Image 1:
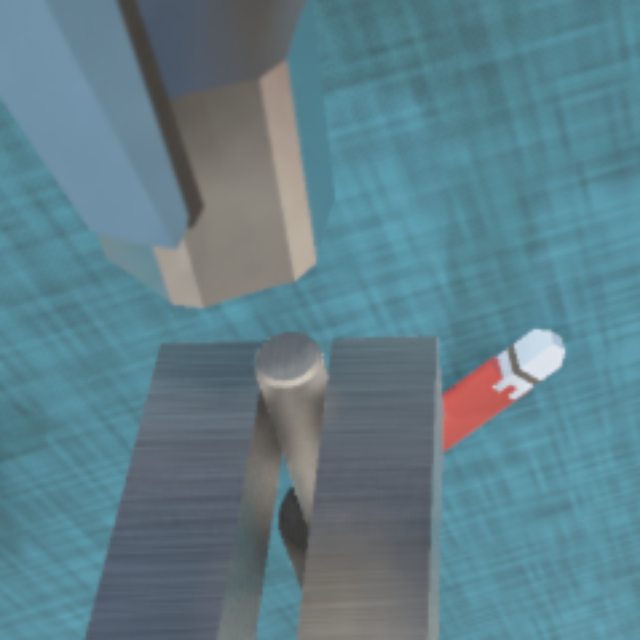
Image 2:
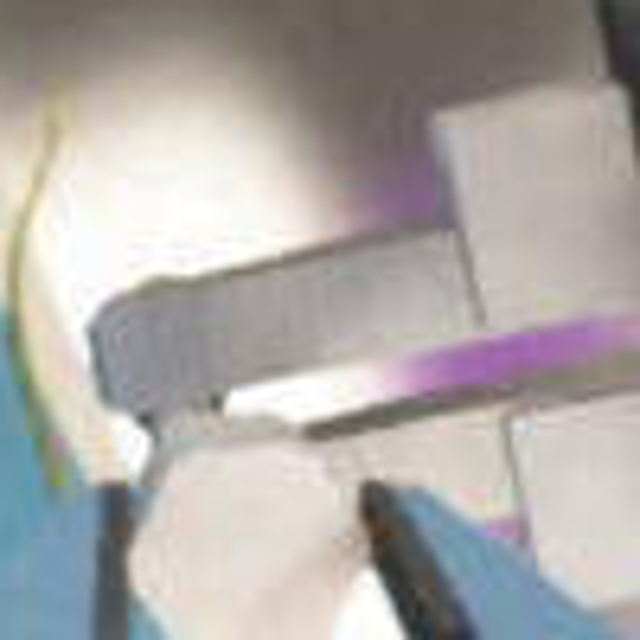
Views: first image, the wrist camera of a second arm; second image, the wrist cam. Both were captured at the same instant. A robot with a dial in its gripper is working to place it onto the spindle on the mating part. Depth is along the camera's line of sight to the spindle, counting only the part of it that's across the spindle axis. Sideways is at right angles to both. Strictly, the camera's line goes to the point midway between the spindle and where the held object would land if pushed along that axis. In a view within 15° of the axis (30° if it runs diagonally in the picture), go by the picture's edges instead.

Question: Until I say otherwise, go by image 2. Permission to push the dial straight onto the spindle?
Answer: Not yet. Swing the dial's tail end 3 degrees down in the image, pivoting on its leading end. Shift the dial 4 mm left. Then slide it straight on.
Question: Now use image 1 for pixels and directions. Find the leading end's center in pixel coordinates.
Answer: x=221, y=218
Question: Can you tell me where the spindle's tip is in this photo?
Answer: x=287, y=356
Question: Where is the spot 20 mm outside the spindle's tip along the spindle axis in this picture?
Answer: x=253, y=239
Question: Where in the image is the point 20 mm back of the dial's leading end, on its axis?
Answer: x=179, y=44
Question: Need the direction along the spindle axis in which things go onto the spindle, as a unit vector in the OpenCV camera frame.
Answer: [-0.04, 0.61, 0.79]
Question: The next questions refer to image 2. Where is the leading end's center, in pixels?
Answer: x=235, y=507
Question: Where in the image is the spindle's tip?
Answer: x=182, y=448
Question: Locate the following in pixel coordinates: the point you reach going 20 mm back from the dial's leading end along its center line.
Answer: x=247, y=549
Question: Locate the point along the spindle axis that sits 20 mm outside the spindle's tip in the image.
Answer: x=187, y=490
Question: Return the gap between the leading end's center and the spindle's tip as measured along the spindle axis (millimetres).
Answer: 28 mm
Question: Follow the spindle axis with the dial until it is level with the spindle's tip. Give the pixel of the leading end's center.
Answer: x=222, y=446
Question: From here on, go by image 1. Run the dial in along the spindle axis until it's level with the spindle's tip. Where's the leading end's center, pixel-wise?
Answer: x=275, y=389
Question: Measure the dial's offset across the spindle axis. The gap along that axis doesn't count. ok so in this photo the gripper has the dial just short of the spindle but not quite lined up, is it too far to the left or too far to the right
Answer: too far to the left
